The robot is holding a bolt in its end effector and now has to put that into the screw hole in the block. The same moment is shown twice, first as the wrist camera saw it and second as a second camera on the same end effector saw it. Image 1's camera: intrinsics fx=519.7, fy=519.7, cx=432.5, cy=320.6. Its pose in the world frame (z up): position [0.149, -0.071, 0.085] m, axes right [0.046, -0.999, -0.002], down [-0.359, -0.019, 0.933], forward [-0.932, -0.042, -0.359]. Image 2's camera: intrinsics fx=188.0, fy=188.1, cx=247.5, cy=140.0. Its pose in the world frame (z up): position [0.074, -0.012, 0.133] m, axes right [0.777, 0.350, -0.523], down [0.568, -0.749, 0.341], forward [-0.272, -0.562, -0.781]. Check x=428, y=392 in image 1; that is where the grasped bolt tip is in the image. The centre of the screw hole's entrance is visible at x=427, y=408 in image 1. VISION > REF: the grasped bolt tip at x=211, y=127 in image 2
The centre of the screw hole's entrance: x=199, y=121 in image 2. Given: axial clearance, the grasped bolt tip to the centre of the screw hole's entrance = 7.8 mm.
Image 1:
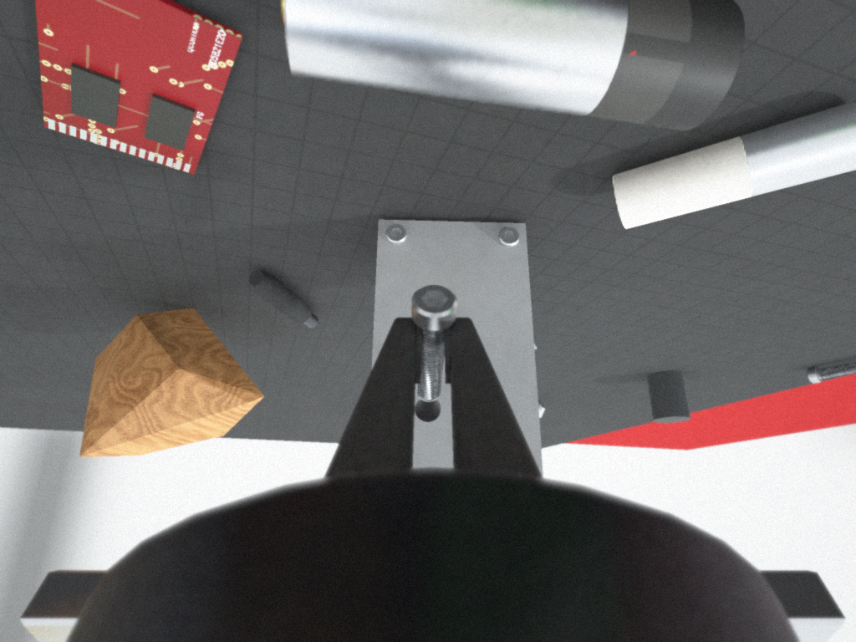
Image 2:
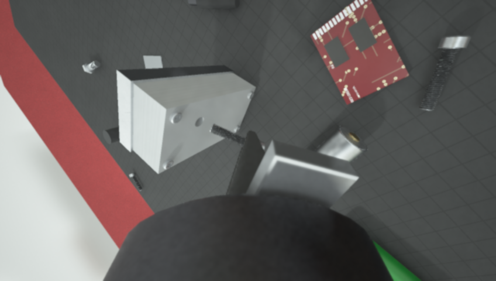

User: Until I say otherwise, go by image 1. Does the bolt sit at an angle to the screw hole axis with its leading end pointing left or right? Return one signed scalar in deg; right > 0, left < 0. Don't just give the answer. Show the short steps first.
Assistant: Leading end at x=428, y=392
30 mm back along its center line: x=434, y=308
If it were straight, that would be at x=434, y=356
The difference has a component of 0.1 px right
At about 5.01 px/mm, that's 0.1 / 5.01 = 0.0 mm
Its tail end leans asin(0.0 / 30) = 0° that way
=> 0

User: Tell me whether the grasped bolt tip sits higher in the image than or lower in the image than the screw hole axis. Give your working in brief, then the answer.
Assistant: Leading end at x=428, y=392, screw hole at x=427, y=408
Gap along the axis ≈ 7.8 mm
Pushed straight in, it lands at x=427, y=399
Its miss has a component of 9.4 px up in the image
Scale that way ≈ 3.8 px/mm
Offset = 9.4 / 3.8 = 2.5 mm
=> higher

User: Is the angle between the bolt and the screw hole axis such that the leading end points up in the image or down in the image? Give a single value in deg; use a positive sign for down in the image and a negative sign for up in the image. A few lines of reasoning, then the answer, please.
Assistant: Leading end at x=428, y=392
30 mm back along its center line: x=434, y=308
If it were straight, that would be at x=434, y=356
The difference has a component of 51.9 px up in the image
At about 4.72 px/mm, that's 51.9 / 4.72 = 11.0 mm
Its tail end leans asin(11.0 / 30) = 22° that way, so its leading end points down in the image
=> +22

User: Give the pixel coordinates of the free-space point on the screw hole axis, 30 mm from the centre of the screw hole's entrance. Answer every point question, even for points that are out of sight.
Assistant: x=432, y=379

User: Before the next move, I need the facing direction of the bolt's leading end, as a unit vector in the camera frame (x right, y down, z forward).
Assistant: [-0.04, 0.68, 0.74]

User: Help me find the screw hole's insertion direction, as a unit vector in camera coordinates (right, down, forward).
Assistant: [-0.04, 0.36, 0.93]

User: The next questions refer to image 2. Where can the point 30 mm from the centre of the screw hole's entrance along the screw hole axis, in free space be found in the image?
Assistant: x=238, y=151

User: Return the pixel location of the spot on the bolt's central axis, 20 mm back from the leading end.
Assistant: x=243, y=141

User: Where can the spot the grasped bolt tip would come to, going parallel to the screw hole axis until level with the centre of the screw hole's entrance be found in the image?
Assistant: x=202, y=120
